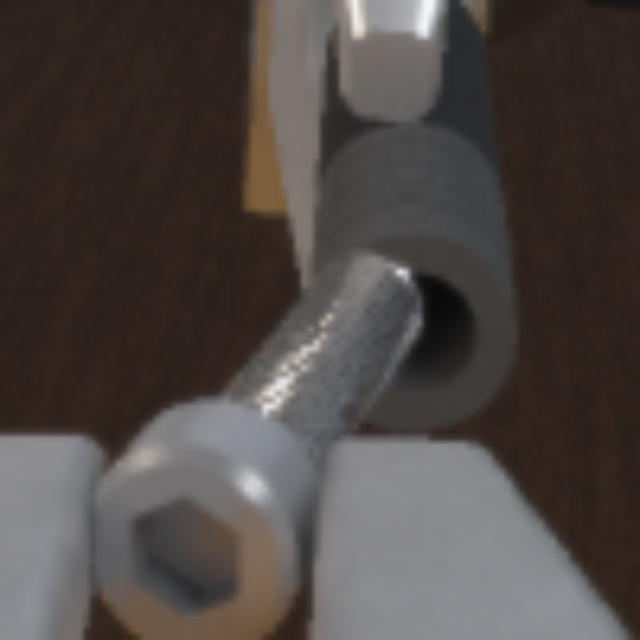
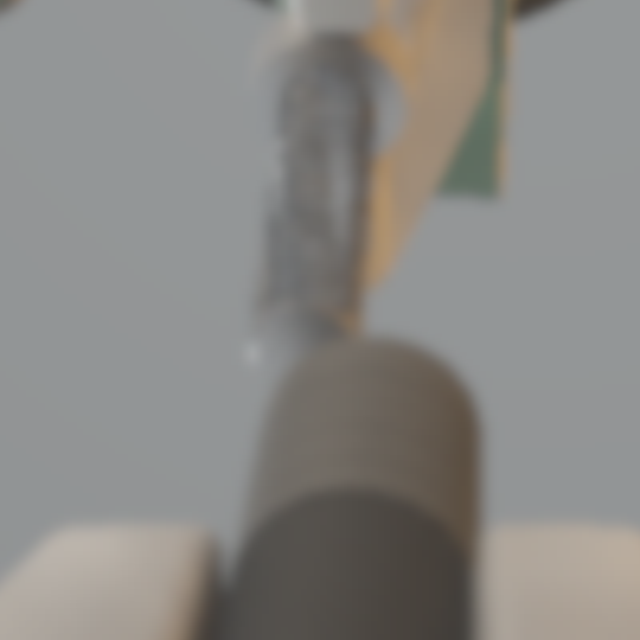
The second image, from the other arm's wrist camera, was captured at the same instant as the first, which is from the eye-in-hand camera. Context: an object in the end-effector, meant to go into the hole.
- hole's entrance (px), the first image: [412, 333]
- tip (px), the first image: [368, 306]
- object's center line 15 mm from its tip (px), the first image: [282, 424]
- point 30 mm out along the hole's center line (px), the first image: [418, 623]
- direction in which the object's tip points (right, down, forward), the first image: [0.26, -0.15, 0.96]
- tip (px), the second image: [306, 352]
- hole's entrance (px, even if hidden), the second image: [371, 441]
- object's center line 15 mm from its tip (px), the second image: [320, 188]
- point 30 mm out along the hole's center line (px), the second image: [396, 234]
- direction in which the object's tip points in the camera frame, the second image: [0.01, 0.42, -0.91]
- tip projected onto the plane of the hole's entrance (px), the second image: [298, 393]
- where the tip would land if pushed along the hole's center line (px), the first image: [368, 266]
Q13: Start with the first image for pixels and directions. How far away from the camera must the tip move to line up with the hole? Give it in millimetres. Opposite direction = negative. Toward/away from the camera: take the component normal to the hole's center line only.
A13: +3.8
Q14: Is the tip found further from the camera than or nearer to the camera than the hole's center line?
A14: nearer
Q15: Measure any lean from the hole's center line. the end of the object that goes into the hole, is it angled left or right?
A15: right
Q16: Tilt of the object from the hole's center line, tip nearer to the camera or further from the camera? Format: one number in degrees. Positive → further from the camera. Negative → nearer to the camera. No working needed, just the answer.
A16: +1.7
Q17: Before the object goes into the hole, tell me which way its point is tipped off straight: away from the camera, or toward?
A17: Away
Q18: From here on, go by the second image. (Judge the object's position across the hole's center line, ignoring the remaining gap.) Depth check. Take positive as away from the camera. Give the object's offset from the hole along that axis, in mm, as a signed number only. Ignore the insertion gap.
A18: -1.9
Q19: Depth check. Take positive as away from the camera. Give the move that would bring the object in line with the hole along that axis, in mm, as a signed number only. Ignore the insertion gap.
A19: +1.9
